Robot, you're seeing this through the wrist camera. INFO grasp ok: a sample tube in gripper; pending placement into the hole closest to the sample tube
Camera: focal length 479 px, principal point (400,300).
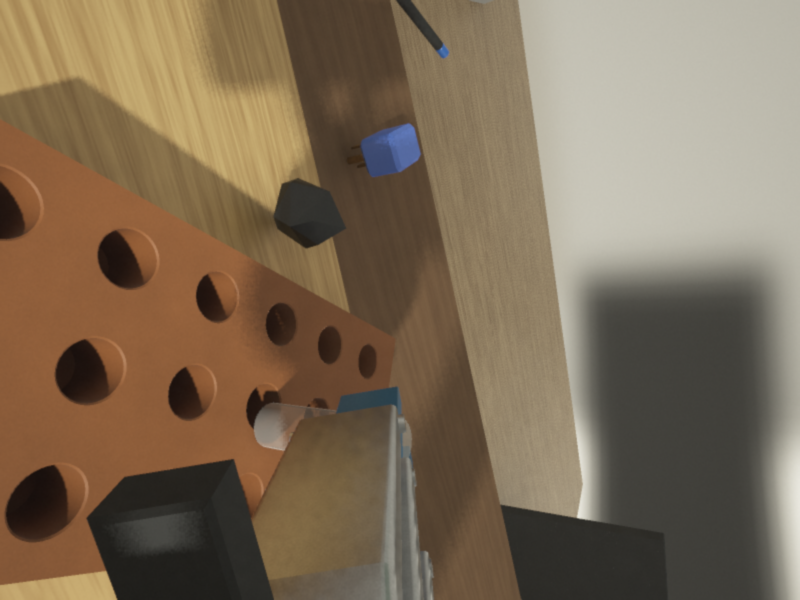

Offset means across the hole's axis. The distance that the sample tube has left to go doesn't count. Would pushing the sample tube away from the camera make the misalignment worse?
Yes

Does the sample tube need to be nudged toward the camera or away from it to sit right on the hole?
Toward it

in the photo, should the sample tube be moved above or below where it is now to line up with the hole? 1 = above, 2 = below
1
